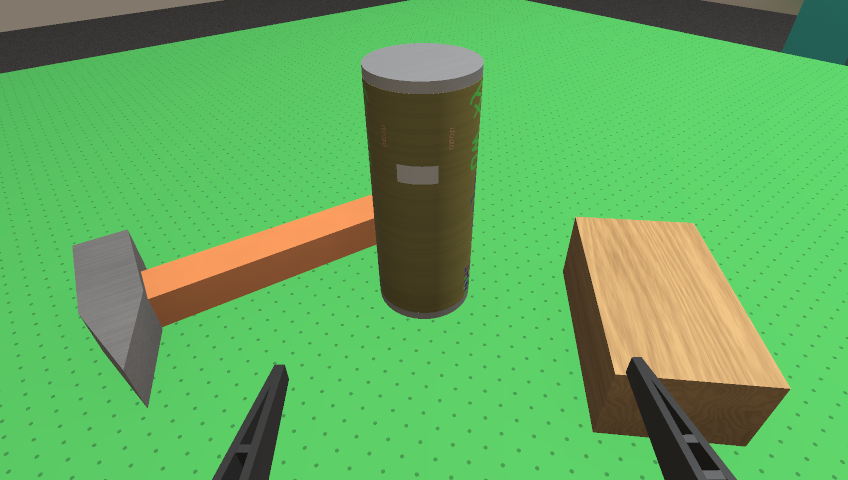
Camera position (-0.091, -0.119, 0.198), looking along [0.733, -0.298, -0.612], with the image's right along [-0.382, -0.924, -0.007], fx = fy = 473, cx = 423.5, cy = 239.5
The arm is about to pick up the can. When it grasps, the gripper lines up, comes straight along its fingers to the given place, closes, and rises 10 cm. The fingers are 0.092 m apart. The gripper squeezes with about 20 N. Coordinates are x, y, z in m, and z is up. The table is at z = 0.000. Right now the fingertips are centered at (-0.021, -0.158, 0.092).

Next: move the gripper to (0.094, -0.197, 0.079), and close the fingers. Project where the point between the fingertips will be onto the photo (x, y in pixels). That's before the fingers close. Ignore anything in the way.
(428, 179)

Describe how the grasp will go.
It's held firmly, and lifts cleanly.
